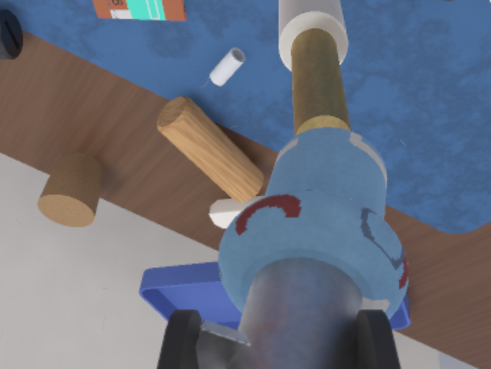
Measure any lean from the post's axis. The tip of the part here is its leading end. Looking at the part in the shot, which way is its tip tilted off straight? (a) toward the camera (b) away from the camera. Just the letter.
b
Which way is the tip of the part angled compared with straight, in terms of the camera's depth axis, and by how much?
Away from the camera, 2°
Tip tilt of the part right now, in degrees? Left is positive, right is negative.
-10°
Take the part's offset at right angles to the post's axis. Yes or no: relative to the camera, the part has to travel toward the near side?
No
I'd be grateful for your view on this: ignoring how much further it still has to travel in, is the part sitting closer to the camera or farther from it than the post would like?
closer
